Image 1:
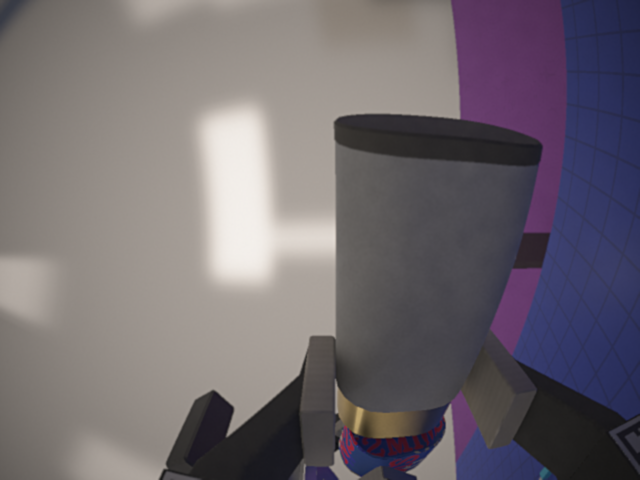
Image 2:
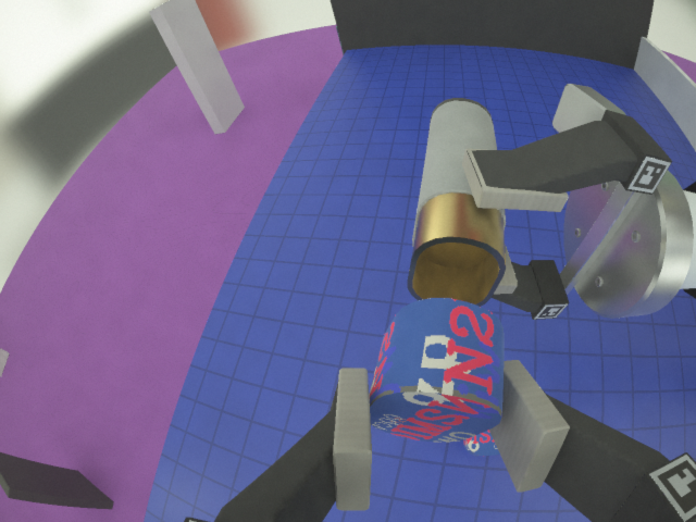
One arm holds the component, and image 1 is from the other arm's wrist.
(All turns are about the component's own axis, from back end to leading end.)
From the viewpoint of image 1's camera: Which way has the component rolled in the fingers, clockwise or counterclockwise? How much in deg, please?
counterclockwise, 11.6 deg
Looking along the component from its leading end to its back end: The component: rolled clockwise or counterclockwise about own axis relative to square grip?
counterclockwise
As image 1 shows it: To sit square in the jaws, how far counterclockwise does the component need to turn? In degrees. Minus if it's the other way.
-11.6
